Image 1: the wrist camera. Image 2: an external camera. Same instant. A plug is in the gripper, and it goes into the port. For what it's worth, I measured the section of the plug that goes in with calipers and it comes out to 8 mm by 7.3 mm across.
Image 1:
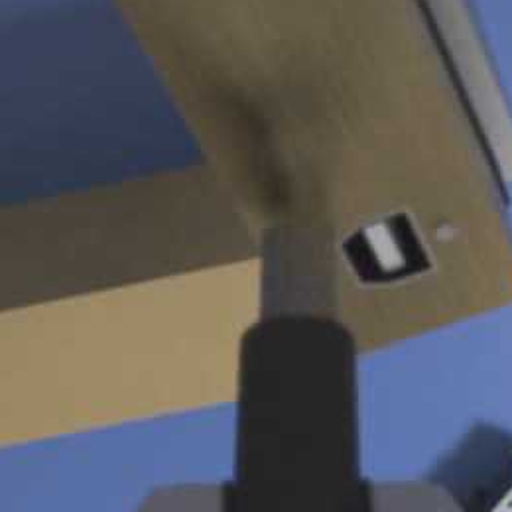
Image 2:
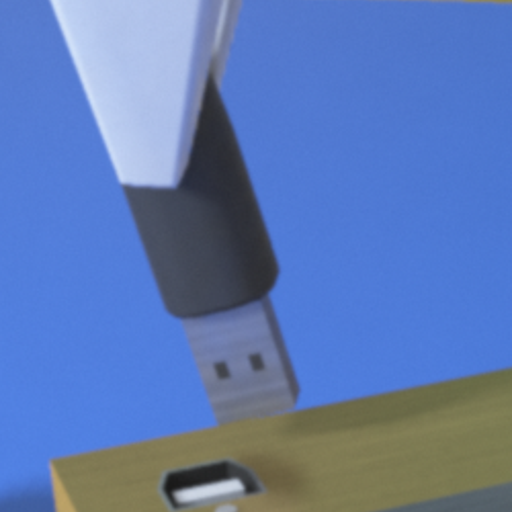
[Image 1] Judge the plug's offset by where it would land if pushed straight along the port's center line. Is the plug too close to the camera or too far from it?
Too close
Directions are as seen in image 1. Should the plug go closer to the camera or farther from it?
Farther
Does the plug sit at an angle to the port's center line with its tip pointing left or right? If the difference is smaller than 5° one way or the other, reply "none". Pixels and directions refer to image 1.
none
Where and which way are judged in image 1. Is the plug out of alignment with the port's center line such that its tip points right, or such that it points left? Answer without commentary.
Right
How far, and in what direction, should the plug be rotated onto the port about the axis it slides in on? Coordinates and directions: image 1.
23.1 degrees counterclockwise
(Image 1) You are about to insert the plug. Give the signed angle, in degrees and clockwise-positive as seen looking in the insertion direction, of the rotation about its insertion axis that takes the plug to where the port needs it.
-23.1°
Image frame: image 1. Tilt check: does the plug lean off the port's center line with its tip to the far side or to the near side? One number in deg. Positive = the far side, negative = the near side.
-12.8
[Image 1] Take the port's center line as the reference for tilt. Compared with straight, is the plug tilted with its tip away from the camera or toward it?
It's tilted with its tip toward the camera.
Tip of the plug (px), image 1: [298, 245]
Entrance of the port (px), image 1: [384, 252]
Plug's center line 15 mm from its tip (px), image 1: [297, 374]
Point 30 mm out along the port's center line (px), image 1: [419, 475]
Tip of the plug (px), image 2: [262, 403]
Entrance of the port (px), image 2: [207, 483]
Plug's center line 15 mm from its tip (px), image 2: [215, 266]
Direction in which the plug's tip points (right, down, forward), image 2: [0.23, 0.89, 0.39]
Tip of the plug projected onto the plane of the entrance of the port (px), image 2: [265, 438]
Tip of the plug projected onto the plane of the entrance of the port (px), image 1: [296, 221]
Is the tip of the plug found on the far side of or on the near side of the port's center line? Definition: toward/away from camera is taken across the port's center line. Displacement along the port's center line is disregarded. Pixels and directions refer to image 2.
Far side
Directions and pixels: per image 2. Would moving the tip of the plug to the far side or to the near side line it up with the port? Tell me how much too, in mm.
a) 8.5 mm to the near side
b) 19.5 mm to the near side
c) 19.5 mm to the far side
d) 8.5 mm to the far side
a
